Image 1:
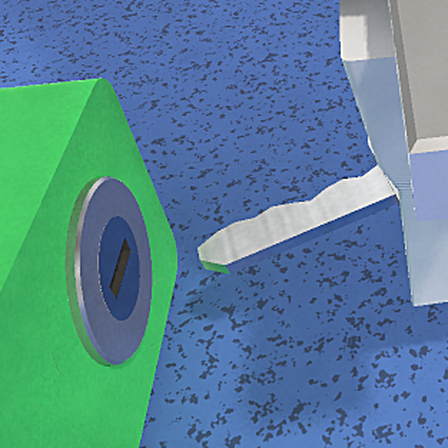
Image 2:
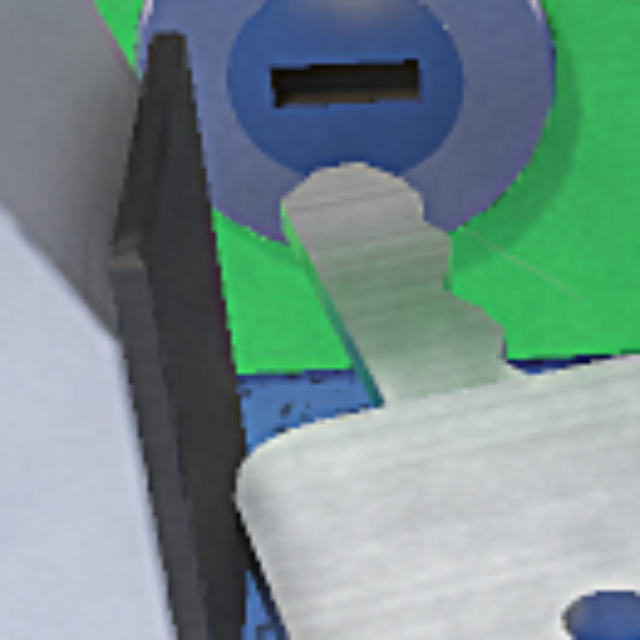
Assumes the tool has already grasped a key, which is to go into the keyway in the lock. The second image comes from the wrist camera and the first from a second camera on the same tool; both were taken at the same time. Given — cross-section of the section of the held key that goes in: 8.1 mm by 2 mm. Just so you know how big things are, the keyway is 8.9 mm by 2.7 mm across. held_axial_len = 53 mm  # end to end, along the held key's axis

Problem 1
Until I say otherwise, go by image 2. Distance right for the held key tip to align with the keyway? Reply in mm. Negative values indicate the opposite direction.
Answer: 0
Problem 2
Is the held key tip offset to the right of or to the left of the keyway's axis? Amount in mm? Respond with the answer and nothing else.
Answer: 0 mm
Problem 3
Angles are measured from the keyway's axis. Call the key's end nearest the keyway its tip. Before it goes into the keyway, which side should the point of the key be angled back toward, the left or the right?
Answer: It should be angled back toward the right.
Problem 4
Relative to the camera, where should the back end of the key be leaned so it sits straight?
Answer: Away from the camera
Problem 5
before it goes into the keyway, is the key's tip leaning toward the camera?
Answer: no
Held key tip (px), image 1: [201, 258]
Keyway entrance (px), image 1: [120, 267]
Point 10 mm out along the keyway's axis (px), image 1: [195, 258]
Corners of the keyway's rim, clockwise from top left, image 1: [124, 237], [130, 250], [116, 300], [109, 286]
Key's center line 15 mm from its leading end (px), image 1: [305, 215]
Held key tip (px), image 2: [340, 182]
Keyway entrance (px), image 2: [346, 83]
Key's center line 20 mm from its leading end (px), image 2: [434, 342]
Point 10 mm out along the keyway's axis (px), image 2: [340, 172]
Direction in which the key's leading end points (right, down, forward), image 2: [-0.32, -0.48, 0.81]
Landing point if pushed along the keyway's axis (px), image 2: [346, 86]
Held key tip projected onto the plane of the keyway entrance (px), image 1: [120, 268]
